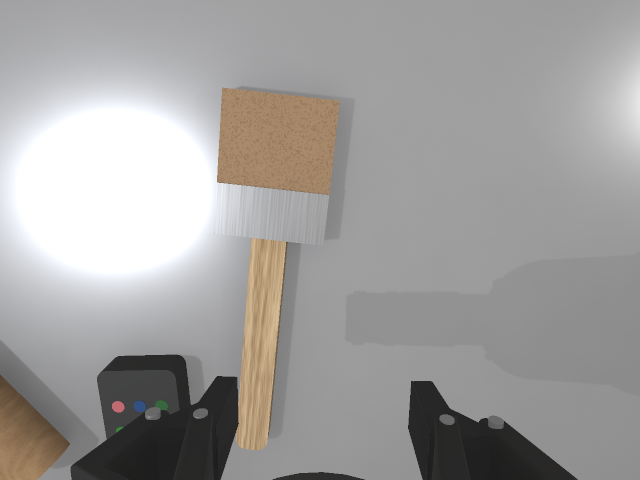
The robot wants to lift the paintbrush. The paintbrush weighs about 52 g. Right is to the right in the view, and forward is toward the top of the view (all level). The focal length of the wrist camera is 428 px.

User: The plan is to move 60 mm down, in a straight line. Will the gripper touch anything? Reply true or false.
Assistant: false
